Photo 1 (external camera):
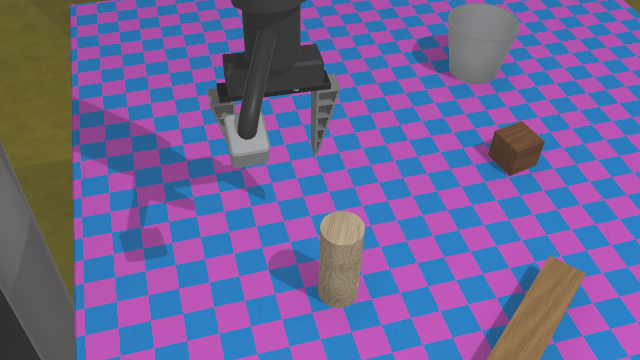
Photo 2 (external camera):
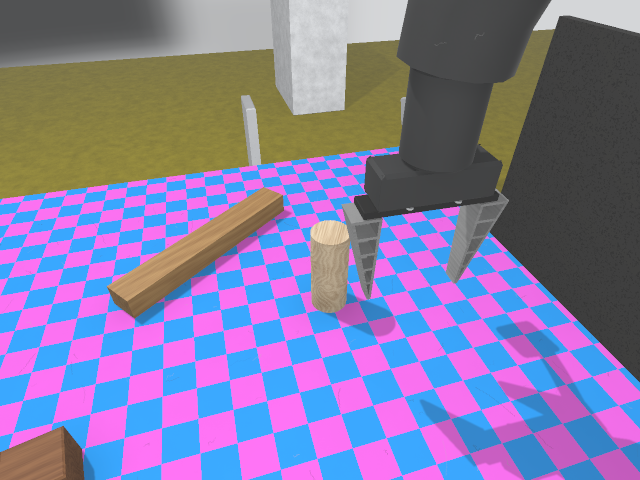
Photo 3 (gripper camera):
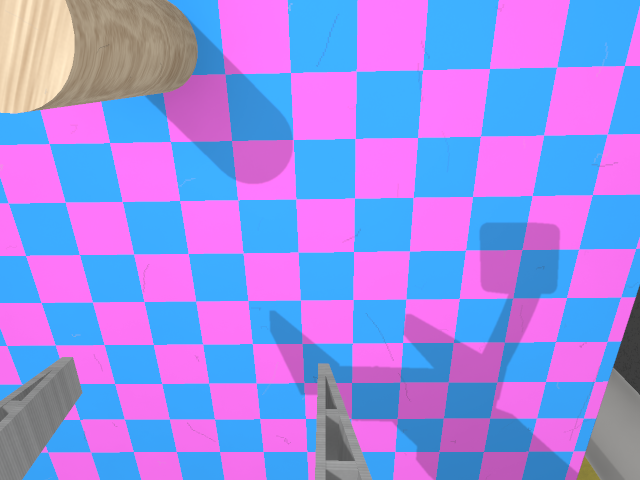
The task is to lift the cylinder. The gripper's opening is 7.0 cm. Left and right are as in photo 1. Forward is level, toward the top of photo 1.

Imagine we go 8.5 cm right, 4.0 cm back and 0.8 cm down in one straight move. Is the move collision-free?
Yes
